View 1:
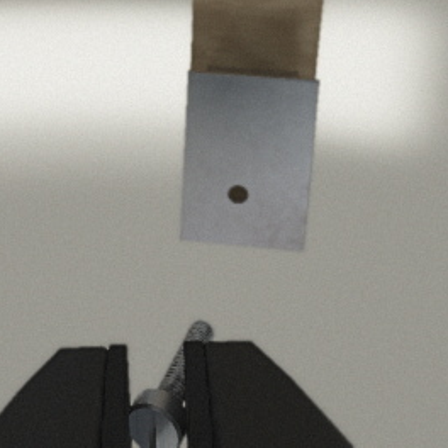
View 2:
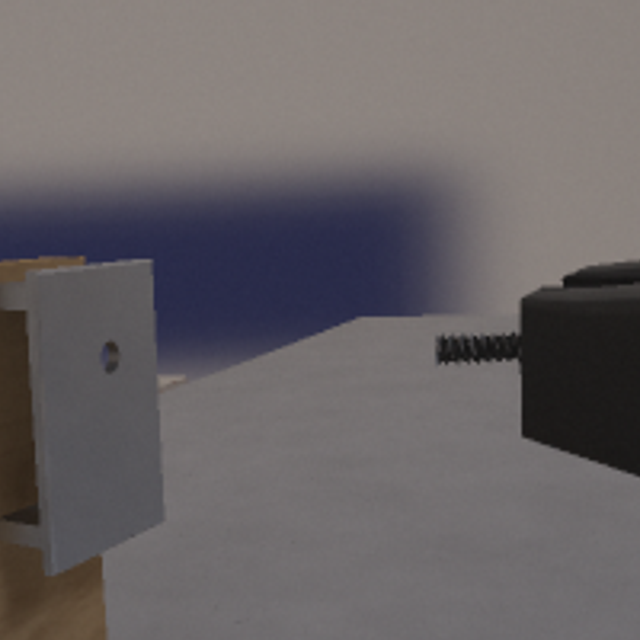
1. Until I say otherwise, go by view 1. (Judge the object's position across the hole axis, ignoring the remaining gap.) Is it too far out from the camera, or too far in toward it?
Too far out from the camera, 1 mm.
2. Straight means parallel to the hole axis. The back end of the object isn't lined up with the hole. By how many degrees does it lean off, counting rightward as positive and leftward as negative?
-14°
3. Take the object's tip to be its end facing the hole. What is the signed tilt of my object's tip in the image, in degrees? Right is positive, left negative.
14°
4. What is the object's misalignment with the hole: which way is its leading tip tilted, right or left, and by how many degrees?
Right, 14 degrees
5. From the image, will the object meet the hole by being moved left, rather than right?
No
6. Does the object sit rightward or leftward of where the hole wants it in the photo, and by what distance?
Leftward, 4 mm
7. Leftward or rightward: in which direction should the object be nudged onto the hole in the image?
Rightward
